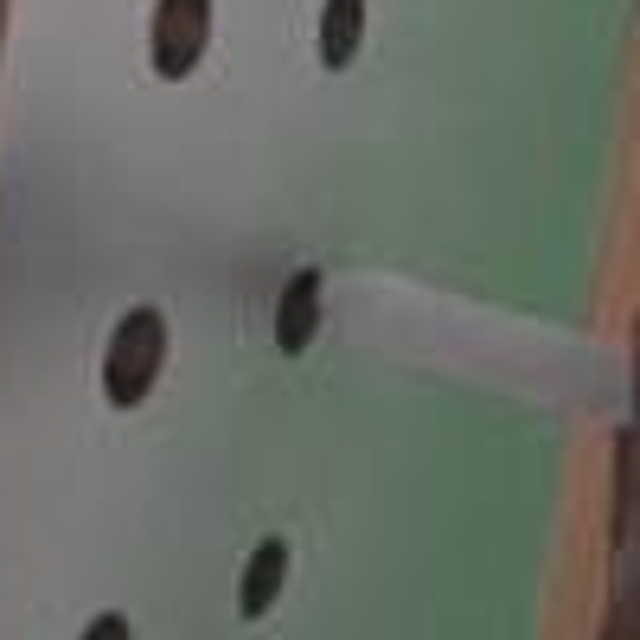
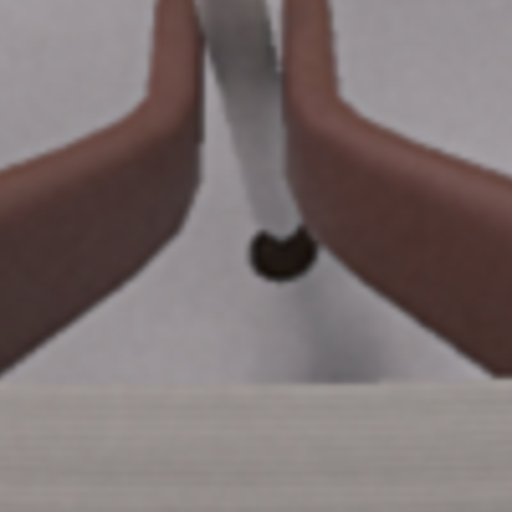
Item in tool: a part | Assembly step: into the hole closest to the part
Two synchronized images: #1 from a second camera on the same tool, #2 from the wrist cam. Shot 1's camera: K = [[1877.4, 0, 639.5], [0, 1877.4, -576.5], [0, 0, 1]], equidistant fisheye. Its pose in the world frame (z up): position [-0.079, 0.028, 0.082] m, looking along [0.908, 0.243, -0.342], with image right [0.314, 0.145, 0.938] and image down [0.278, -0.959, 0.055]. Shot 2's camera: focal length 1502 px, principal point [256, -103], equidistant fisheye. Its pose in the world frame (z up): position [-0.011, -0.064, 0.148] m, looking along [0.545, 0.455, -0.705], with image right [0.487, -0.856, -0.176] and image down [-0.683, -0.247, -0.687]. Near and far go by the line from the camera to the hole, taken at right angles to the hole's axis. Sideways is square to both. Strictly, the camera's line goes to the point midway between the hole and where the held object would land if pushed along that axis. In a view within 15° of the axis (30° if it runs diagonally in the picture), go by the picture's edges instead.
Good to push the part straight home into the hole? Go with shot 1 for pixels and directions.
Not yet. Swing the part's tail end 3° toward the top of the picture, pivoting on its tip. Shift the part 1.9 mm toward the bottom of the picture and 2.0 mm to the near side. Then push it straight in.

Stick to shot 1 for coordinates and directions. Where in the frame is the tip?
[326, 293]

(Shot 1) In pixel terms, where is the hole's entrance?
[300, 311]

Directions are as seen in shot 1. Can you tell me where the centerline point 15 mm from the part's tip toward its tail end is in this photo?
[506, 351]

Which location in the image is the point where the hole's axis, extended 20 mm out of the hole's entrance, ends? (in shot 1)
[548, 376]

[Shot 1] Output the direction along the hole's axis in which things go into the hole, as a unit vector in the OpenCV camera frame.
[-0.94, -0.06, 0.34]

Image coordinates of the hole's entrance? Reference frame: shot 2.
[283, 251]

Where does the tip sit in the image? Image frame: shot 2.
[282, 224]

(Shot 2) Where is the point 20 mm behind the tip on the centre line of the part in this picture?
[257, 115]

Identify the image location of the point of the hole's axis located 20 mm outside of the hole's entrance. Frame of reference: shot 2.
[247, 139]

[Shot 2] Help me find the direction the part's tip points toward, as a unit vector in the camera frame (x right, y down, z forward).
[0.13, 0.67, 0.73]

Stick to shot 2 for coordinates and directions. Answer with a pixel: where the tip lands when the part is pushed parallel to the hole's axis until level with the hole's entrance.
[283, 228]

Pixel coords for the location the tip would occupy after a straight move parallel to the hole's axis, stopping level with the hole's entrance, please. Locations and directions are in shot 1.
[317, 290]
